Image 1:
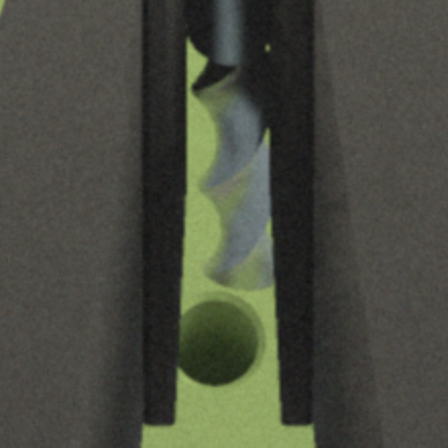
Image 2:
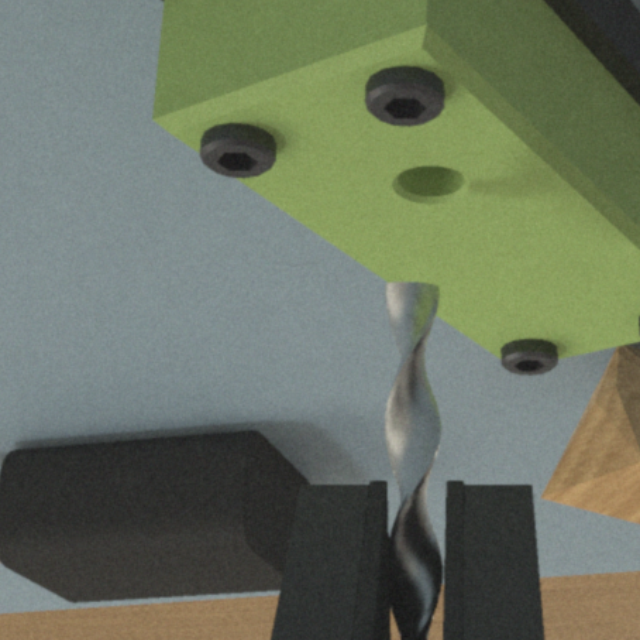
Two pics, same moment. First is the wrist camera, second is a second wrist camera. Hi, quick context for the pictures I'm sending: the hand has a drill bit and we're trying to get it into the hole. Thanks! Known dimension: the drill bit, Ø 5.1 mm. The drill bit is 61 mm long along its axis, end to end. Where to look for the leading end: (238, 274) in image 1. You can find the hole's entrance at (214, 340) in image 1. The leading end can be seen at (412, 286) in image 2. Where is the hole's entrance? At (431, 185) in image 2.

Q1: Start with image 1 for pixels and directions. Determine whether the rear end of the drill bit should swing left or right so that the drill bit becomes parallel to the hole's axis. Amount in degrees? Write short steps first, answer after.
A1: Leading end at (238, 274)
30 mm back along its center line: (231, 59)
If it were straight, that would be at (240, 94)
The difference has a component of 9.3 px left
At about 17.07 px/mm, that's 9.3 / 17.07 = 0.5 mm
Its rear end leans asin(0.5 / 30) = 1° that way, so its leading end points right
Answer: 1° right
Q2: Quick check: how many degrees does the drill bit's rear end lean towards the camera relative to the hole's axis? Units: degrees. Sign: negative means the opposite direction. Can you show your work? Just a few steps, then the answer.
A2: If it were straight, the drill bit would be seen about 20° from end-on
It's seen about 24° from end-on
Its rear end leans 24 - 20 = 4° away from the camera, so its leading end points towards the camera
Answer: -4
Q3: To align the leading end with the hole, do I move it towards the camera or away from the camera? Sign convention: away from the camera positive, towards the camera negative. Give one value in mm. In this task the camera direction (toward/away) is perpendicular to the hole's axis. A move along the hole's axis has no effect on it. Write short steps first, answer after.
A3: Image 1: leading end at (238, 274), hole at (214, 340)
Image 2: leading end at (412, 286), hole at (431, 185)
Let g be the gap along the axis, d the offset away from image 1's camera, and s the offset to the right in image 1
s ≈ 1.7 mm
In image 1 it looks 4.4 mm out along the axis: 0.31 g + 0.95 d - 0.02 s = 4.4
In image 2 it looks 9.3 mm out along the axis: 0.87 g + 0.49 d + 0.01 s = 9.3
Solving: g = 9.9 mm, d = 1.5 mm
Answer: -1.5
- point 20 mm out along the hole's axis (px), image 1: (213, 240)
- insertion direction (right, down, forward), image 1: [0.00, 0.57, 0.82]
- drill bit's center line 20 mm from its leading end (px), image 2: (413, 499)
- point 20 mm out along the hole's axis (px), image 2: (429, 382)
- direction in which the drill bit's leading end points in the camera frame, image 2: [-0.02, -0.93, 0.36]
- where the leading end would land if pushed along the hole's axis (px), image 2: (413, 192)
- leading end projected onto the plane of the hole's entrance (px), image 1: (238, 321)
